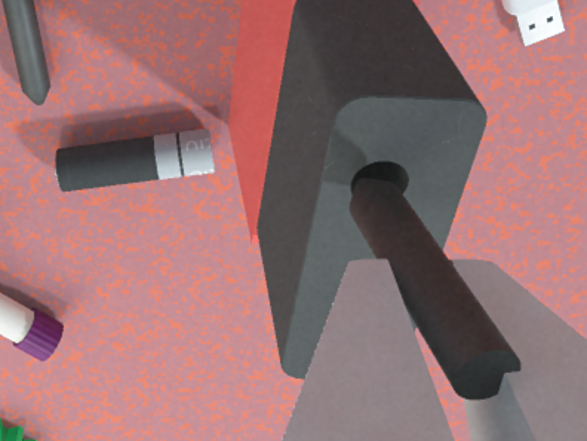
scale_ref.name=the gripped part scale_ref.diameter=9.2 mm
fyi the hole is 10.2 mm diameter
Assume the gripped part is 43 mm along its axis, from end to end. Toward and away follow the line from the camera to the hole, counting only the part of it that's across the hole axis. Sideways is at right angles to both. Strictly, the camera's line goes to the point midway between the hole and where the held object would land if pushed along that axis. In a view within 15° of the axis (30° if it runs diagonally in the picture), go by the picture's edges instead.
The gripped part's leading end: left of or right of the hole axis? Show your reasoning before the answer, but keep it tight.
Leading end at (363, 184), hole at (379, 183)
Gap along the axis ≈ 0.4 mm
Pushed straight in, it lands at (362, 182)
Its miss has a component of 15.3 px left
Scale that way ≈ 5.83 px/mm
Offset = 15.3 / 5.83 = 2.6 mm
Final answer: left

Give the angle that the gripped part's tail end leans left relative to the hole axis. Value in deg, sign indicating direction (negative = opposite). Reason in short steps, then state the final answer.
Leading end at (363, 184)
30 mm back along its center line: (441, 305)
If it were straight, that would be at (412, 316)
The difference has a component of 31.5 px right
At about 7.2 px/mm, that's 31.5 / 7.2 = 4.4 mm
Its tail end leans asin(4.4 / 30) = 8° that way, so its leading end points left
Final answer: -8

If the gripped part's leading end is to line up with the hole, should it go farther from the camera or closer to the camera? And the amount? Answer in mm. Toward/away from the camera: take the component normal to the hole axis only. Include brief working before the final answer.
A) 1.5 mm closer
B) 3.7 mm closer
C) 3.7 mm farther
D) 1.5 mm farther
Leading end at (363, 184), hole at (379, 183)
Gap along the axis ≈ 0.4 mm
Pushed straight in, it lands at (362, 182)
Its miss has a component of 6.3 px closer to the camera
Scale that way ≈ 4.32 px/mm
Offset = 6.3 / 4.32 = 1.5 mm
Final answer: D
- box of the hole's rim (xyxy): [350, 161, 408, 206]
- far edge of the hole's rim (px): (387, 204)
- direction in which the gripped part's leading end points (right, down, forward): [-0.13, -0.49, 0.86]
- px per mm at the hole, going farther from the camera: 4.3
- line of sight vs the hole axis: 42°
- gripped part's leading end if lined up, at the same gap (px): (380, 185)
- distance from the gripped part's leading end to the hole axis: 3.0 mm
